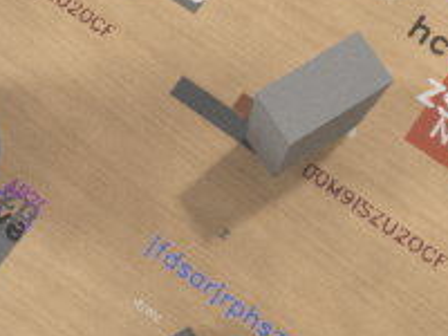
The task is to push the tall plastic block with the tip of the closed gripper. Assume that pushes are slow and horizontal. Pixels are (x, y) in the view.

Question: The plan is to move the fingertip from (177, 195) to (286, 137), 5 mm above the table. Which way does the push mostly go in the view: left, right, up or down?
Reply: right

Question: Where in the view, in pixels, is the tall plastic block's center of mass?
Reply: (311, 111)

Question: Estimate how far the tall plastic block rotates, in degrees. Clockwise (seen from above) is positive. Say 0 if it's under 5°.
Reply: 0
